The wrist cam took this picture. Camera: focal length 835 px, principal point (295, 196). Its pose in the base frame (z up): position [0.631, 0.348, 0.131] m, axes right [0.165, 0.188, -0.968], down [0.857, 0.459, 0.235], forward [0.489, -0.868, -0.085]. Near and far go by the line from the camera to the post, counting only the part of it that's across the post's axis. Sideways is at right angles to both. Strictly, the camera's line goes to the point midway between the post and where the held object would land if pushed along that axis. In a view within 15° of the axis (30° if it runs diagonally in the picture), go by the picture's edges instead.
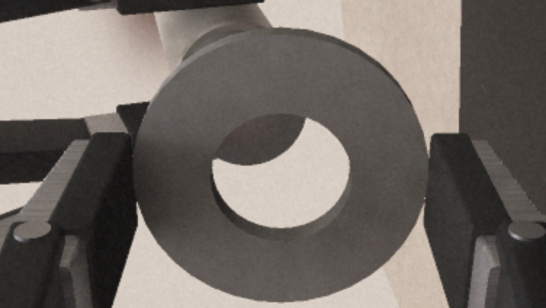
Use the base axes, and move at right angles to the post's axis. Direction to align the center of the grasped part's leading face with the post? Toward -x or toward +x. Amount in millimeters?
3.0 mm -x

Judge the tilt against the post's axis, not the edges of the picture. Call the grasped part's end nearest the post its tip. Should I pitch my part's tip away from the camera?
No.

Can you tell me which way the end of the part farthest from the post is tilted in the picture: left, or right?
Left

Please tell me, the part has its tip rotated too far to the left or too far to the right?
Too far to the right.

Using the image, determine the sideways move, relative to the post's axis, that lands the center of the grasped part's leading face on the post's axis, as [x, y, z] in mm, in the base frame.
[-3.0, 0.0, 1.5]

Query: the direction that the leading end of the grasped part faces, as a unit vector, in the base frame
[0.04, -0.98, -0.17]

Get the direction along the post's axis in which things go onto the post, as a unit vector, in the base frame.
[0.00, -1.00, 0.03]

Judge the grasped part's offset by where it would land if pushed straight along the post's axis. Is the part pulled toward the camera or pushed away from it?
pushed

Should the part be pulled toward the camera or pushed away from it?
pulled

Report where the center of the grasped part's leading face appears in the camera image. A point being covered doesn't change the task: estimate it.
(281, 167)

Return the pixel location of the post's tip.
(250, 112)

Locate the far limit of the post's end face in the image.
(272, 159)

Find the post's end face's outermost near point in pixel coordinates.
(226, 62)

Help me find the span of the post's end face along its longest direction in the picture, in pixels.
116

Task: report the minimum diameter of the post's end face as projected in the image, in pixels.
107

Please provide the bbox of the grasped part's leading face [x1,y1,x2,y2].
[137, 28, 424, 287]

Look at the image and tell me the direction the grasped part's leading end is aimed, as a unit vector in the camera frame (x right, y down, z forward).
[-0.02, -0.46, 0.89]

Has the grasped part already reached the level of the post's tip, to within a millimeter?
no

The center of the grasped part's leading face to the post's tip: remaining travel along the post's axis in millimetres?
19.5 mm

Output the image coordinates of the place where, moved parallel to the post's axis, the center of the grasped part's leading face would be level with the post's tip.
(260, 125)

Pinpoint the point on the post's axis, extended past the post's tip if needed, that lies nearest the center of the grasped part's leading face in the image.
(269, 154)

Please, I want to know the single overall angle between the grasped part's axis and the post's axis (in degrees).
12
